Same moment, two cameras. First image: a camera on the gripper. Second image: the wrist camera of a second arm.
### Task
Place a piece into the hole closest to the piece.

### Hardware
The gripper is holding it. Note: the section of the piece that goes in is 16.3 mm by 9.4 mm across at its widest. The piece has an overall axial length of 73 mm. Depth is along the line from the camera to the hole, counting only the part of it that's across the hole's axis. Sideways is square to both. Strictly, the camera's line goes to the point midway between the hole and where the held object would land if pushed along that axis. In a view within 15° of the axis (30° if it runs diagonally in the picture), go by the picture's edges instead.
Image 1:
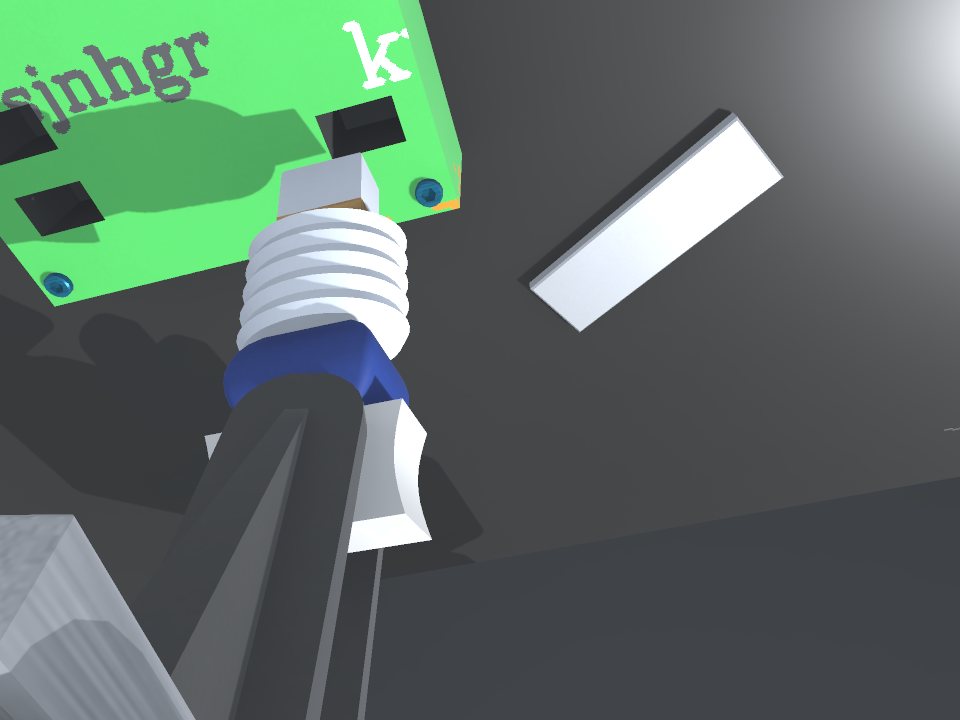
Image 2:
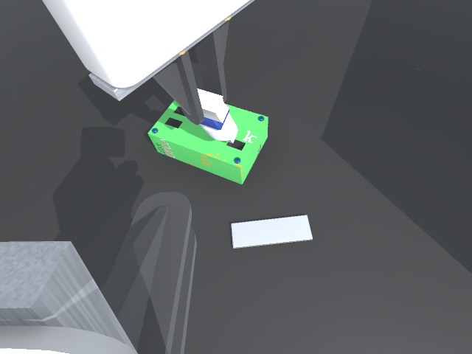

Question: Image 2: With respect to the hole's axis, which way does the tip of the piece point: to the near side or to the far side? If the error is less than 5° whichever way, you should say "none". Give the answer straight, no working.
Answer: Far side

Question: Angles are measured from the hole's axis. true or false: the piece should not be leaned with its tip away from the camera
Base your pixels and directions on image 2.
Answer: true

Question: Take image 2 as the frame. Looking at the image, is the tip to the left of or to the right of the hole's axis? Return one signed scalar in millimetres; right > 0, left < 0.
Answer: -7.0

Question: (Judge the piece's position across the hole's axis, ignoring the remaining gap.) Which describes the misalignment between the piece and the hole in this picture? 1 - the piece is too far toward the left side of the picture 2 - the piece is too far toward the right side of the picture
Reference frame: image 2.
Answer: 1

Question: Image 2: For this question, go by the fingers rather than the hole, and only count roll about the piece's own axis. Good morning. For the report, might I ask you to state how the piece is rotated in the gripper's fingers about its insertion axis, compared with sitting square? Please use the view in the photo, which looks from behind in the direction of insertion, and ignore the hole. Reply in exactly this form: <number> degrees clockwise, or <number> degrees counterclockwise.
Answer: 14 degrees counterclockwise

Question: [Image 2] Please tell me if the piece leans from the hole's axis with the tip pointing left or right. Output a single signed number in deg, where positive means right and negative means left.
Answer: 11

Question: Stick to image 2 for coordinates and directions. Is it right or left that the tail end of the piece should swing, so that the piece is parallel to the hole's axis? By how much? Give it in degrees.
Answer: Right, 11°
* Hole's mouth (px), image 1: [361, 128]
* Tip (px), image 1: [331, 178]
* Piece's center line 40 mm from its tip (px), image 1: [323, 347]
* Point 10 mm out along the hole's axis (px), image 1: [354, 146]
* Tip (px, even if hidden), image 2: [227, 136]
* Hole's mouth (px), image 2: [236, 144]
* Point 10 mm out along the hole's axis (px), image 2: [235, 137]
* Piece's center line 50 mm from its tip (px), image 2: [210, 113]
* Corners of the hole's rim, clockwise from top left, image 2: [230, 137], [246, 143], [241, 150], [226, 145]
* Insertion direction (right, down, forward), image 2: [0.08, 0.51, 0.86]
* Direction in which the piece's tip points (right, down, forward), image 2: [0.23, 0.21, 0.95]
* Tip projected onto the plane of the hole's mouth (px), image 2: [228, 145]
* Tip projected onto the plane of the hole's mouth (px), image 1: [342, 153]

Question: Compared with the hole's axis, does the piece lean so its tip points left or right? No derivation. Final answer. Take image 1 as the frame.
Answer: Left

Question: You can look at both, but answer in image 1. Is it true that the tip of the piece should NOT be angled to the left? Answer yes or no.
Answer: yes
